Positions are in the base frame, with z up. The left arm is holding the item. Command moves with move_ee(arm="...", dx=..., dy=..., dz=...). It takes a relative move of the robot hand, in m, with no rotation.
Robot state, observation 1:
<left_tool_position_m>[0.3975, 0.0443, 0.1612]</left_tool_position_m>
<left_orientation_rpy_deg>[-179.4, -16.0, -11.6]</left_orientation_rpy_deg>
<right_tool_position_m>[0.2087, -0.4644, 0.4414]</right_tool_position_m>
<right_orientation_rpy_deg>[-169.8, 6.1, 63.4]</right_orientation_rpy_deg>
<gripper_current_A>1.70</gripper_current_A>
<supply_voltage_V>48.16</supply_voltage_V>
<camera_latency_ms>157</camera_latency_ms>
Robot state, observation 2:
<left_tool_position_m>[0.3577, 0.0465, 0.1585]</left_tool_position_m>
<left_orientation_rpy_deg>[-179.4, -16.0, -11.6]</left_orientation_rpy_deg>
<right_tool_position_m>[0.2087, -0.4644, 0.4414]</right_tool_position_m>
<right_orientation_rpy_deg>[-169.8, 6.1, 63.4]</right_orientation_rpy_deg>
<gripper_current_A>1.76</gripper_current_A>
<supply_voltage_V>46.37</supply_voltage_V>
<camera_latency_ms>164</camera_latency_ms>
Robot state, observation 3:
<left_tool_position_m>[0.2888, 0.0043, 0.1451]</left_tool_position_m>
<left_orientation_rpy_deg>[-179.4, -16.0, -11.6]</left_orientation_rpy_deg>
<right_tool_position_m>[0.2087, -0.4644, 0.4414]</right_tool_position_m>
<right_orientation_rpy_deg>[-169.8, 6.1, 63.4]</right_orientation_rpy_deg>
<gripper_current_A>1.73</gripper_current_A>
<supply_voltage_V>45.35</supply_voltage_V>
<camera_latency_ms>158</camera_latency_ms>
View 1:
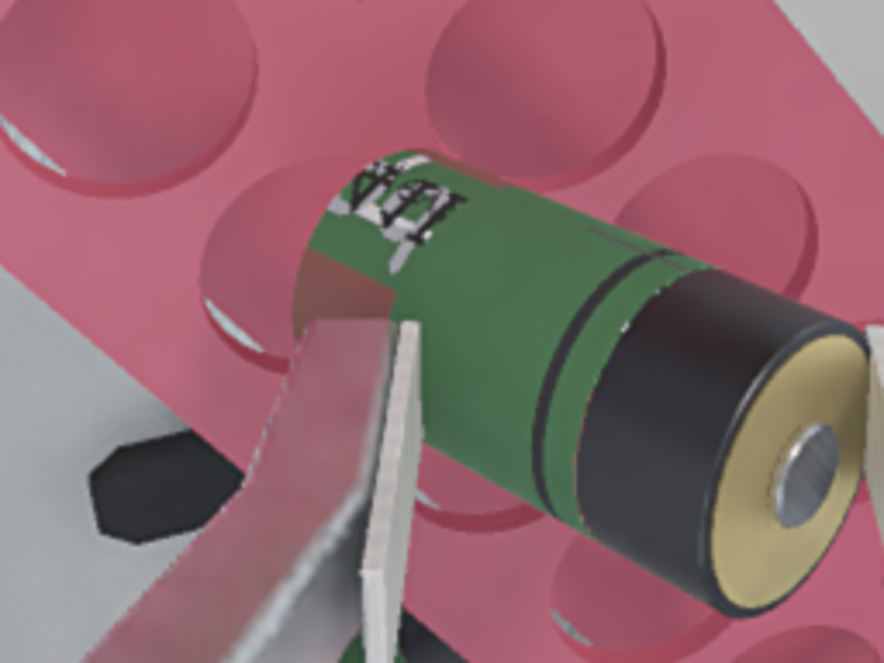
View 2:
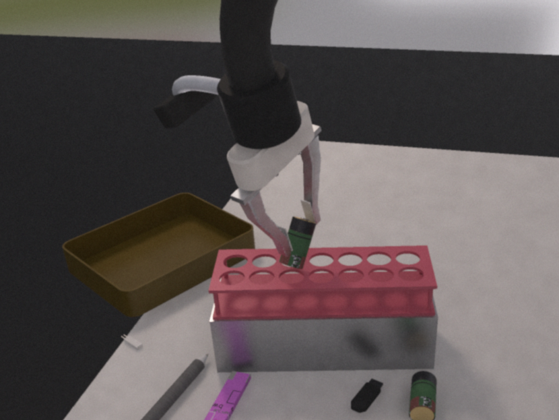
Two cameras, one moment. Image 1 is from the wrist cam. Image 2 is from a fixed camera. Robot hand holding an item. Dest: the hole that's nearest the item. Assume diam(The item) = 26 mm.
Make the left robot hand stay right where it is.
move_ee(arm="left", dx=0.0000, dy=0.0000, dz=0.0000)
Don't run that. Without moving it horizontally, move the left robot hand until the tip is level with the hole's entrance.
move_ee(arm="left", dx=0.0000, dy=0.0000, dz=-0.0094)
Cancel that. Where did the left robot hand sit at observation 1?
[0.3975, 0.0443, 0.1612]
